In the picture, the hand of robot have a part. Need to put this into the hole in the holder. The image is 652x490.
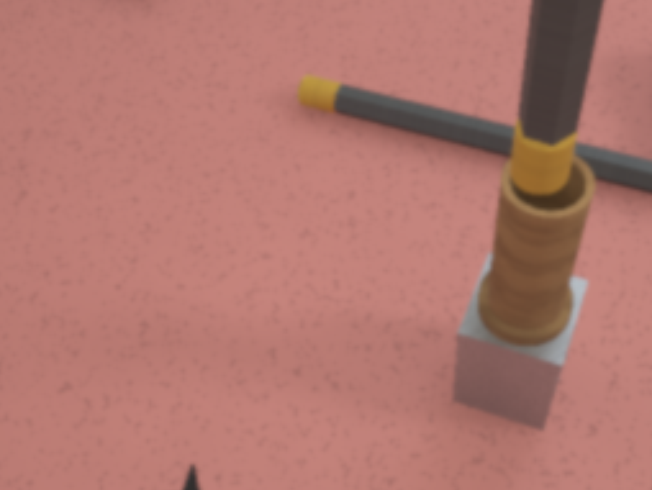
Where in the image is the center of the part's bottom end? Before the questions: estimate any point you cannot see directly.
x=538, y=175
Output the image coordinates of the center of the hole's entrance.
x=547, y=180
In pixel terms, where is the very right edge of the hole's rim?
x=585, y=186
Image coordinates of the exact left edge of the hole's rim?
x=510, y=174
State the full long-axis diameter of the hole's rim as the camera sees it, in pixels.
76 px
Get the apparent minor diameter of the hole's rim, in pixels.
56 px
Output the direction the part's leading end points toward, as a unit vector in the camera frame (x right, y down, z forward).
[0.05, 0.55, 0.83]
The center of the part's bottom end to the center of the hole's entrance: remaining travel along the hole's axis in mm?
7.7 mm
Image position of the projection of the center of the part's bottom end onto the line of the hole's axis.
x=553, y=152
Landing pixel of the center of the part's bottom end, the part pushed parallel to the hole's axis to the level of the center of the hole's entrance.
x=533, y=203
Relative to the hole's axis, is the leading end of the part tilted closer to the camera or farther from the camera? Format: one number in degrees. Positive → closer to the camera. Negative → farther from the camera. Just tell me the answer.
-2.2
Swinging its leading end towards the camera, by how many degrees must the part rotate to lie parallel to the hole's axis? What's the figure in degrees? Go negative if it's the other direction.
2.2
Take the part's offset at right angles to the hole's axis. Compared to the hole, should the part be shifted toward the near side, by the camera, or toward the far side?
Toward the far side, 6.0 mm.
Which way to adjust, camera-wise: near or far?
Far.
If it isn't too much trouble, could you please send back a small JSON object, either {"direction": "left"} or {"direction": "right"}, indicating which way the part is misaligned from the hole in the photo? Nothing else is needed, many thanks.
{"direction": "left"}
